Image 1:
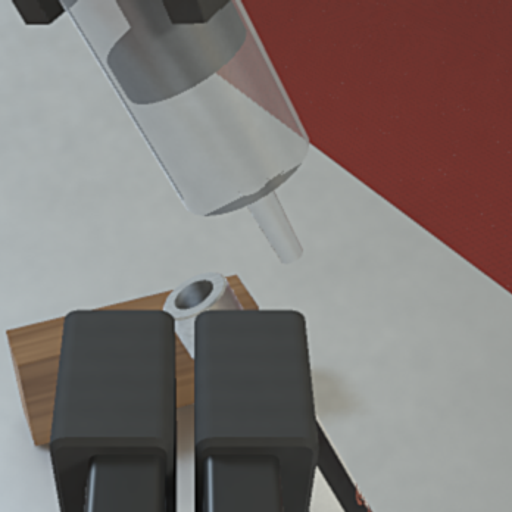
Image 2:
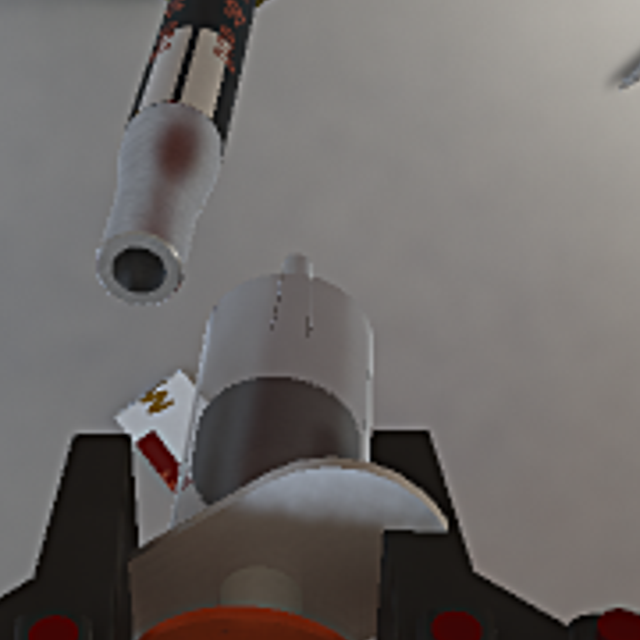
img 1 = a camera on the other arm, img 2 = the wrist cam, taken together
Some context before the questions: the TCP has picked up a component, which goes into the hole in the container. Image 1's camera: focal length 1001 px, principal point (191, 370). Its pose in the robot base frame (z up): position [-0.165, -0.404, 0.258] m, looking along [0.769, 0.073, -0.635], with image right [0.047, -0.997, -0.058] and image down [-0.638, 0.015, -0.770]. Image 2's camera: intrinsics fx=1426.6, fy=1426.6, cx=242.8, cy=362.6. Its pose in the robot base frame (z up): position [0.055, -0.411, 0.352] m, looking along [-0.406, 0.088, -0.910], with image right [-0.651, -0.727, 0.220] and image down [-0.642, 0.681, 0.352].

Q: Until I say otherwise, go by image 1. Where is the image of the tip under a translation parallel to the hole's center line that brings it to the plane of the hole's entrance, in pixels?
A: (307, 284)
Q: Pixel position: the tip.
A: (291, 255)
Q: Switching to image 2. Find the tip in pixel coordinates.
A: (297, 265)
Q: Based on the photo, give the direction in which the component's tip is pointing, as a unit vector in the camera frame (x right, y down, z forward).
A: [0.09, -0.61, 0.78]
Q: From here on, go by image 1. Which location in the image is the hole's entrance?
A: (193, 294)
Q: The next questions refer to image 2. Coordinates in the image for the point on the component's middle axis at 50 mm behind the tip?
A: (270, 512)
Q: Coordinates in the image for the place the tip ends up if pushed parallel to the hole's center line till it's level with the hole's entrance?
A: (300, 241)
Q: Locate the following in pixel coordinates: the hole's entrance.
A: (138, 270)
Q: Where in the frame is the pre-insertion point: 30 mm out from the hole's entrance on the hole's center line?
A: (104, 394)
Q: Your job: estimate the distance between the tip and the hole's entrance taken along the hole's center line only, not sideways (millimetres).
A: 7 mm
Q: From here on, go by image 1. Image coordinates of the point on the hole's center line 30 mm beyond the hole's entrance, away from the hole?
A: (113, 164)
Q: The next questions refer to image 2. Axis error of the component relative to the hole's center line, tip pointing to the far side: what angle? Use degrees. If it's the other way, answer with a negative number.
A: -1
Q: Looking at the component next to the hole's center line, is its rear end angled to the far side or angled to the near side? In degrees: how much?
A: Far side, 1 degree
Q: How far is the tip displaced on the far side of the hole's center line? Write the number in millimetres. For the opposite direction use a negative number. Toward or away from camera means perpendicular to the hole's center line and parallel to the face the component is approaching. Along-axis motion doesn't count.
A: -11
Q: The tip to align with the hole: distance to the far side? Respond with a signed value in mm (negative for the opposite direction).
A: +11
